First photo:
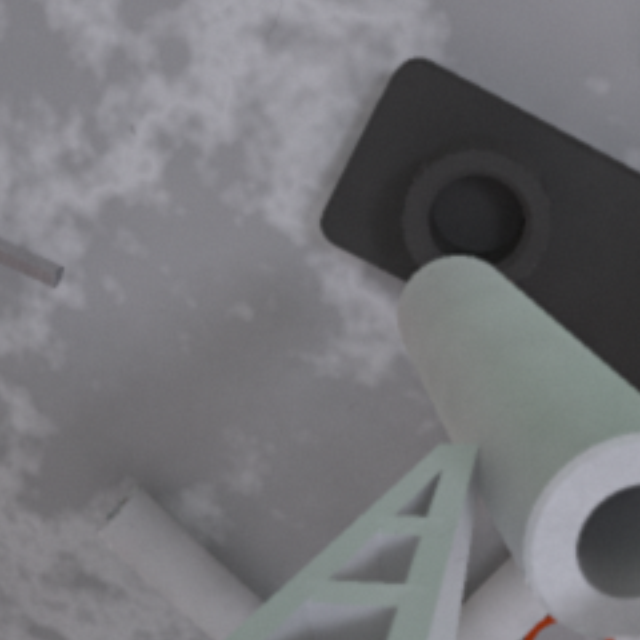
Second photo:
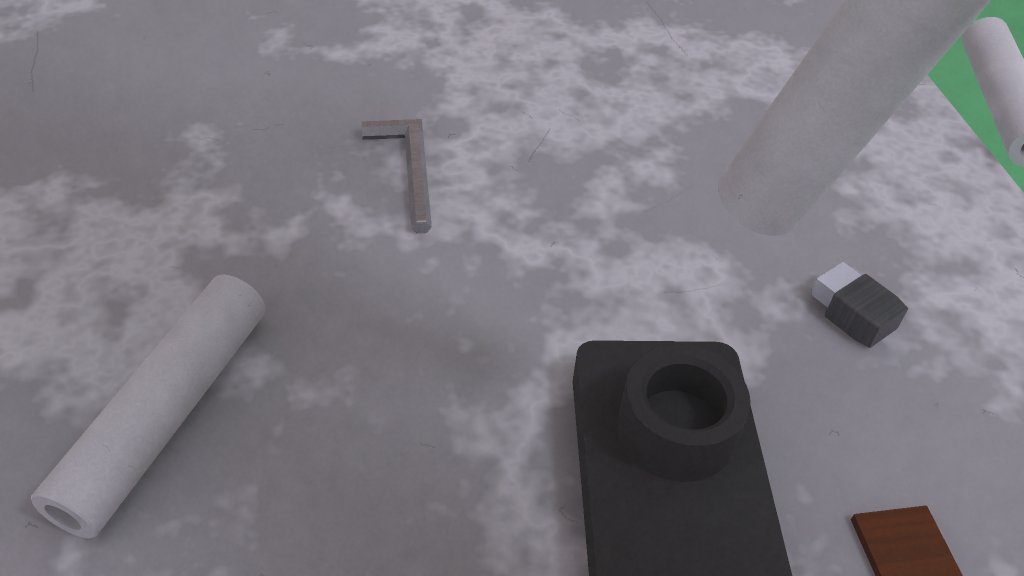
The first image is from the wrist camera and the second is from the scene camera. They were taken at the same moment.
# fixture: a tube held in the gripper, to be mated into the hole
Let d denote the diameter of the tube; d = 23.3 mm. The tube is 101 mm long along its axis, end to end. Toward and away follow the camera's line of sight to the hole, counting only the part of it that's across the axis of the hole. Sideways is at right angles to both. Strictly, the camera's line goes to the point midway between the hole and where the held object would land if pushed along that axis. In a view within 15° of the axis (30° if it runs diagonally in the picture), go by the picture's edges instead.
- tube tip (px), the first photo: [456, 315]
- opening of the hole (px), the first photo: [476, 223]
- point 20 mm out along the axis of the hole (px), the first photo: [472, 245]
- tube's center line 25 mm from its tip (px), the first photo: [482, 349]
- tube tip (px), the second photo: [759, 199]
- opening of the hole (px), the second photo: [688, 392]
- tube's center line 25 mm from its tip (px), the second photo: [809, 134]
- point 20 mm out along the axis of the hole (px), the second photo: [699, 353]
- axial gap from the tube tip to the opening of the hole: 80.8 mm
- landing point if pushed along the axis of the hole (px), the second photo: [699, 386]
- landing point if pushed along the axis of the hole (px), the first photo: [475, 206]
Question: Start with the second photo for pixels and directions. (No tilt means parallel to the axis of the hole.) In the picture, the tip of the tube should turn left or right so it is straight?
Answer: right
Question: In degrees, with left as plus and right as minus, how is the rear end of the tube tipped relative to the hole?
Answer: -15°
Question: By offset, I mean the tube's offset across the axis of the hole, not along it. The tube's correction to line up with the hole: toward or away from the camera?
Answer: Toward
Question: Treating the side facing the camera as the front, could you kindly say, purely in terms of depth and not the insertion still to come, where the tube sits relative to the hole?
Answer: Behind it
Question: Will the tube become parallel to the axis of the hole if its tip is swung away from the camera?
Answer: no
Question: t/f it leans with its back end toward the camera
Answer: true
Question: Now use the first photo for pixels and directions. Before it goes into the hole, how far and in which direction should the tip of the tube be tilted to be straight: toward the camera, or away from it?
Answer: 10° toward the camera
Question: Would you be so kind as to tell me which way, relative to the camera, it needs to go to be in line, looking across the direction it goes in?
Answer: Away from the camera
